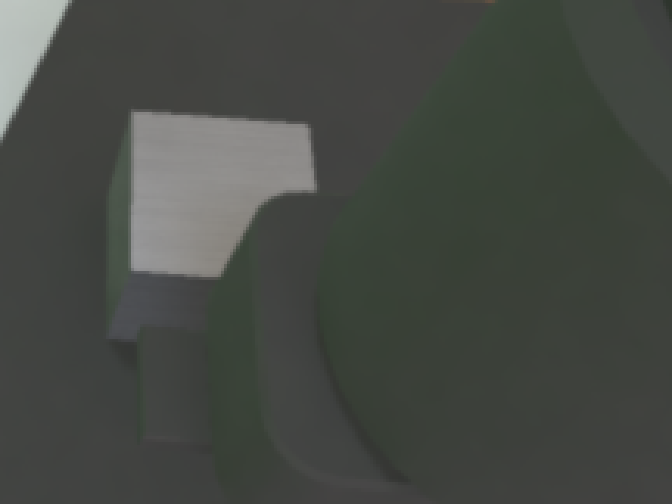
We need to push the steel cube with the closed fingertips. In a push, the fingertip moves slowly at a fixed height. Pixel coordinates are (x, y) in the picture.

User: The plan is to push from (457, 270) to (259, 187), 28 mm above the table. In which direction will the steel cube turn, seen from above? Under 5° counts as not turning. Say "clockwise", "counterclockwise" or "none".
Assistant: counterclockwise

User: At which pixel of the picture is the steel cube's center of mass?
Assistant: (203, 235)
